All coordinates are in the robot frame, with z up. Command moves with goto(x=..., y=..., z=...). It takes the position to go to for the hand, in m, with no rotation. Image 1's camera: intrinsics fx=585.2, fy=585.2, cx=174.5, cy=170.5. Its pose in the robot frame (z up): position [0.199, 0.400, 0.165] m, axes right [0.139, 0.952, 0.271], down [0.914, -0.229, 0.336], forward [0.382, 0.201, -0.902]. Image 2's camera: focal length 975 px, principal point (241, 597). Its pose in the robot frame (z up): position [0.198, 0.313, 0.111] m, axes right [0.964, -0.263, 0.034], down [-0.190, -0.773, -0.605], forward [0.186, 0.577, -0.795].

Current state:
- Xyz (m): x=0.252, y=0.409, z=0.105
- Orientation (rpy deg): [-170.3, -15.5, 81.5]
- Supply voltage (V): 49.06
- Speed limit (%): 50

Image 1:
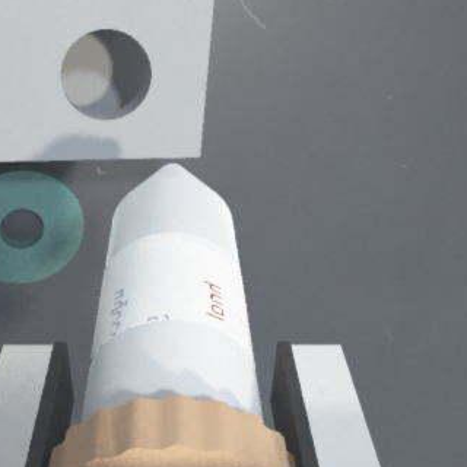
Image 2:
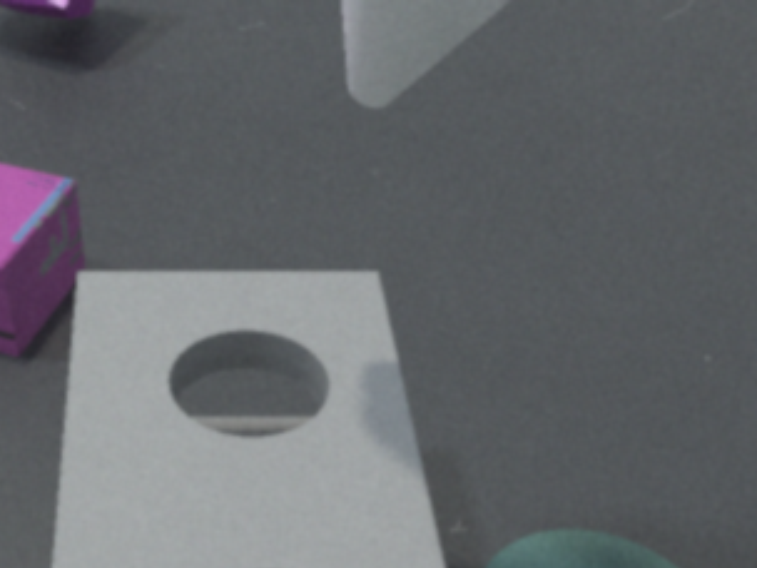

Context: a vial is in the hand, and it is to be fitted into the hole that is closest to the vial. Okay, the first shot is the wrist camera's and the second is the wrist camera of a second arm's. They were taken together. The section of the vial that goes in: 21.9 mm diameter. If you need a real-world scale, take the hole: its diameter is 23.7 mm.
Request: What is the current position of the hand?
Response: x=0.252, y=0.409, z=0.105
